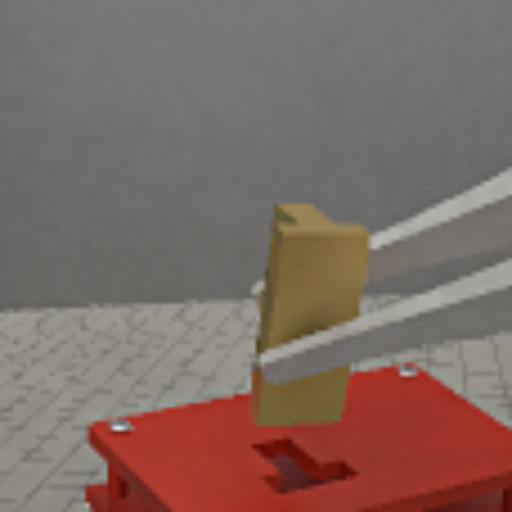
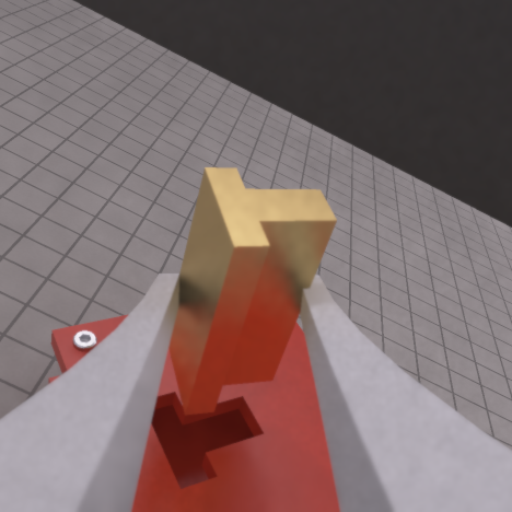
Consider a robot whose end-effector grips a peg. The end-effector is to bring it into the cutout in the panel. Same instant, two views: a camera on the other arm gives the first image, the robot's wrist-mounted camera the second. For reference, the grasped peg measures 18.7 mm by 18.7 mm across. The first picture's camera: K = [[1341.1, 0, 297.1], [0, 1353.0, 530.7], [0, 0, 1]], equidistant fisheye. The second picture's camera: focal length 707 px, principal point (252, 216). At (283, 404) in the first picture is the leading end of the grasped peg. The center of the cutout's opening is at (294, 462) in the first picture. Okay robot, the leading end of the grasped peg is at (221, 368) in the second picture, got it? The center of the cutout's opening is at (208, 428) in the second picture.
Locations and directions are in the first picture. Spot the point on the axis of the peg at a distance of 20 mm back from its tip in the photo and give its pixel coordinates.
(295, 315)
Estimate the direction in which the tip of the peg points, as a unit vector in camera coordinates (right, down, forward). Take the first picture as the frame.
[-0.13, 0.86, 0.50]
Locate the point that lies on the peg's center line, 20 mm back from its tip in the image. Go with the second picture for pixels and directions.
(245, 297)
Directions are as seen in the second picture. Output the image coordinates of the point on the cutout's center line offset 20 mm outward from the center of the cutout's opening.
(227, 361)
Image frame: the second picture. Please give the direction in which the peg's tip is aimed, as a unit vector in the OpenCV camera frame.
[-0.23, 0.76, 0.61]
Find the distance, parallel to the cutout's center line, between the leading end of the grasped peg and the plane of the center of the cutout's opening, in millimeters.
13.7 mm
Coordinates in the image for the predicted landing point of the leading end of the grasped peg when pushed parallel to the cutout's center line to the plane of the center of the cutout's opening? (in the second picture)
(209, 412)
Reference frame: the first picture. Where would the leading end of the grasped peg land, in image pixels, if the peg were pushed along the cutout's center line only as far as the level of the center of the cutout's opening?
(277, 461)
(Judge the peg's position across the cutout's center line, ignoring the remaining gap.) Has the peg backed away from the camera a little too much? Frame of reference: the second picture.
Yes
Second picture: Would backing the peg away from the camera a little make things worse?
Yes
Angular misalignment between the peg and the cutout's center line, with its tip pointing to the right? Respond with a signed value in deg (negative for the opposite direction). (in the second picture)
-1
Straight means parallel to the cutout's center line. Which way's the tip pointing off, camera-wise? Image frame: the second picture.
Away from the camera.
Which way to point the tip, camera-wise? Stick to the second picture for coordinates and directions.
Toward the camera.
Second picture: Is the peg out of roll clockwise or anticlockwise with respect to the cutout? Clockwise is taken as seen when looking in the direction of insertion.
Clockwise
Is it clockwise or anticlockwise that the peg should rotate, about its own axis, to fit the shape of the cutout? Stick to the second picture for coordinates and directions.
Anticlockwise
